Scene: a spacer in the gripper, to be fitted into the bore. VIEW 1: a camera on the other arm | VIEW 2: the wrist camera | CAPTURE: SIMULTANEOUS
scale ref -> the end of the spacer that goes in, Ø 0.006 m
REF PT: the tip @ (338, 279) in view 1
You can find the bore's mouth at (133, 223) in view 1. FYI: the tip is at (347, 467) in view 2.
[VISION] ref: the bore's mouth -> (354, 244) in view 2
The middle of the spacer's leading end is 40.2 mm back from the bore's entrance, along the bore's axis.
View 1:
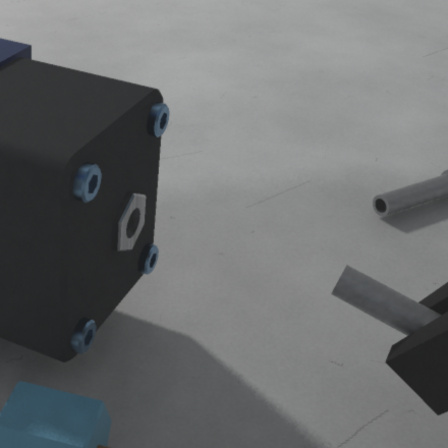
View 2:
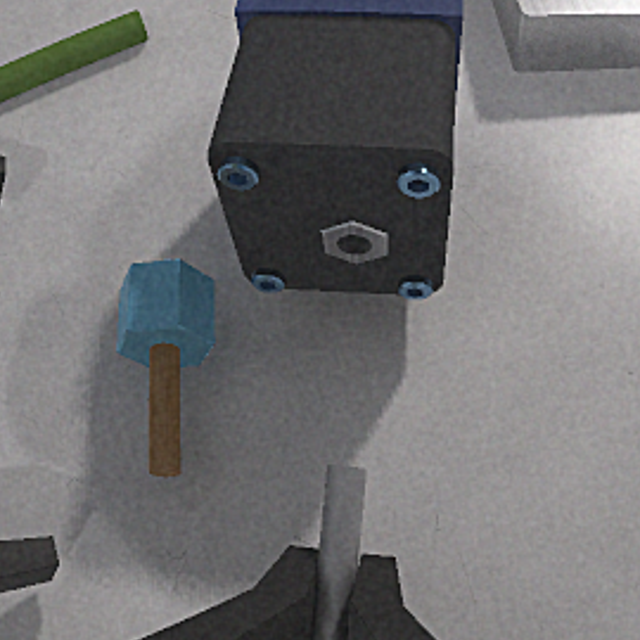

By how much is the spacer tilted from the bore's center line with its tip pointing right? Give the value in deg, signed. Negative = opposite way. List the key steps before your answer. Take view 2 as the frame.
Tip at (347, 467)
20 mm back along its center line: (334, 596)
If it were straight, that would be at (338, 597)
The difference has a component of 3.2 px left
At about 6.92 px/mm, that's 3.2 / 6.92 = 0.5 mm
Its back end leans asin(0.5 / 20) = 1° that way, so its tip points right
So: 1
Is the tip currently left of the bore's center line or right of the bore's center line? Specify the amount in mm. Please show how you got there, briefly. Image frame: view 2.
Tip at (347, 467), bore at (354, 244)
Gap along the axis ≈ 40.2 mm
Pushed straight in, it lands at (365, 245)
Its miss has a component of 11.0 px right
Scale that way ≈ 5.67 px/mm
Offset = 11.0 / 5.67 = 1.9 mm
So: right, 1.9 mm
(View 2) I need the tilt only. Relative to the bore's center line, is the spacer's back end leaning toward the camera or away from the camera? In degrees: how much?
away, 13°
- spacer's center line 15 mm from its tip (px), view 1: (417, 321)
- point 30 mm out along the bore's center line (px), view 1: (280, 268)
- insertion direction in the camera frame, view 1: [-0.89, -0.26, 0.37]
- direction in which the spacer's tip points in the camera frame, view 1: [-0.84, -0.46, 0.29]
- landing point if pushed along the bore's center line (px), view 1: (137, 218)
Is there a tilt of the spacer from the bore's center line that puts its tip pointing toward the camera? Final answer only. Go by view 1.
yes
